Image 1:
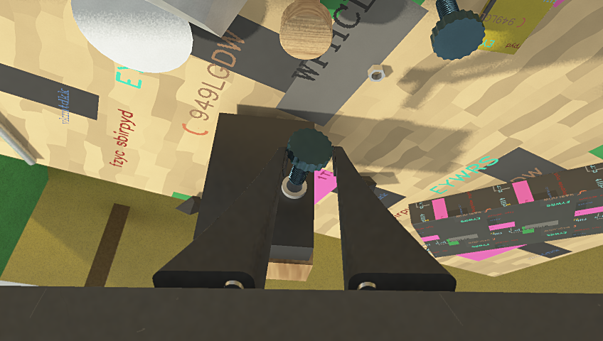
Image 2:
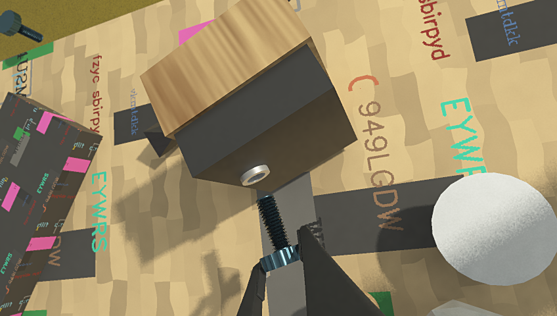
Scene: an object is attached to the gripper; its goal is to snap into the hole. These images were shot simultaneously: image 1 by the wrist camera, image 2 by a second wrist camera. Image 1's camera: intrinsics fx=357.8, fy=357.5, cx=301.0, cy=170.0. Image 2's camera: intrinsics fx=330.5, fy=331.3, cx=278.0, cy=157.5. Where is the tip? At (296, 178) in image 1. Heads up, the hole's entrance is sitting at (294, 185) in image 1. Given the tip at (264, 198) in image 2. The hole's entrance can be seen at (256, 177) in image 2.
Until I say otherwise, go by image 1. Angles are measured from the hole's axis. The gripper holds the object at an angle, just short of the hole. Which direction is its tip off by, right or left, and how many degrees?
Left, 7 degrees

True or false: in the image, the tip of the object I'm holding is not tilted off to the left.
False

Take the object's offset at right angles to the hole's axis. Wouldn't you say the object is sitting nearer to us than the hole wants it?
Yes

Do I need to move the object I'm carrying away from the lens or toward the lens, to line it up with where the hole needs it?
I need to move it away from the lens.

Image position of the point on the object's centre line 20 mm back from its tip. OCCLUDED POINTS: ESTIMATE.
(305, 160)

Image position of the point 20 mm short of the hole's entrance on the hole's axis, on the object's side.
(298, 167)

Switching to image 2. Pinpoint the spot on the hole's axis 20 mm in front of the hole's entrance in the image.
(273, 212)

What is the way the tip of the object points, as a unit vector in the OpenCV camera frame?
[-0.34, -0.90, 0.27]

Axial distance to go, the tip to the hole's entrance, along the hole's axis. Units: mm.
12 mm

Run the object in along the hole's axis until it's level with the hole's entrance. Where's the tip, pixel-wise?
(254, 177)

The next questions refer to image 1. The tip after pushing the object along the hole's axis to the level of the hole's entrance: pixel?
(294, 188)

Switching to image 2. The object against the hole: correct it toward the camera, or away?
away

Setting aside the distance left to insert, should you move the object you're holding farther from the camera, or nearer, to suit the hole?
Farther
